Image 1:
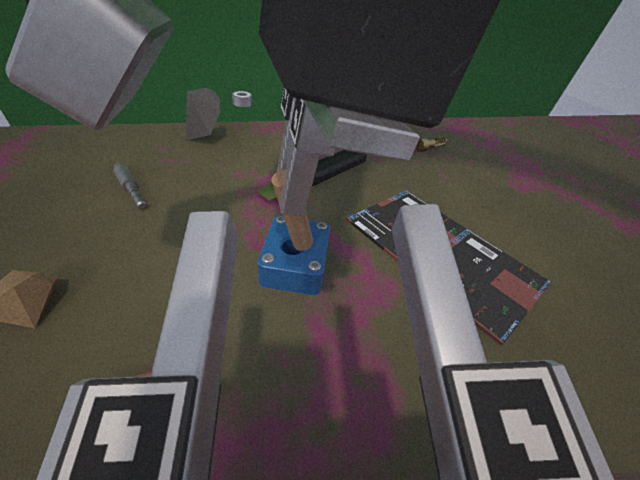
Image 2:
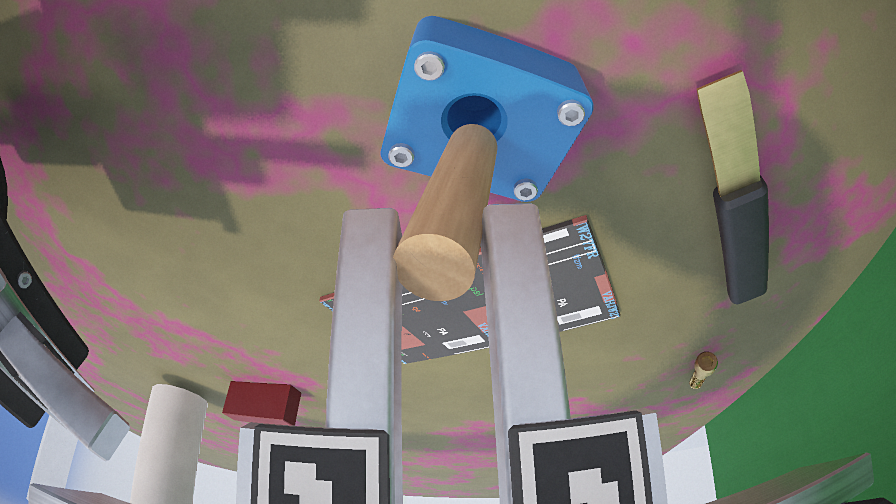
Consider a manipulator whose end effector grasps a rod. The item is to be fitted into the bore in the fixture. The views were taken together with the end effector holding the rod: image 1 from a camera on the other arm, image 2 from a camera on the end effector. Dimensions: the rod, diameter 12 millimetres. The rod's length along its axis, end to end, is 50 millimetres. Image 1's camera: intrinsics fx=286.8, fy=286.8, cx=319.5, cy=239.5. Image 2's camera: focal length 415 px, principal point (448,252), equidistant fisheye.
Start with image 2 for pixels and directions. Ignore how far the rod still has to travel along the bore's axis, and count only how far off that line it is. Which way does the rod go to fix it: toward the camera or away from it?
Toward the camera, 6.0 mm.
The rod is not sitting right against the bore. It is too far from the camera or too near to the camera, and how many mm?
Too far from the camera, by 6.0 mm.
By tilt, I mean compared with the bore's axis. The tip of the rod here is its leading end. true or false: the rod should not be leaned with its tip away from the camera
true
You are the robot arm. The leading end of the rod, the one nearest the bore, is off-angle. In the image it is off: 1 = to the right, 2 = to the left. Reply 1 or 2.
1
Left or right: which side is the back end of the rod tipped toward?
Left
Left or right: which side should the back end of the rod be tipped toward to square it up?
Right
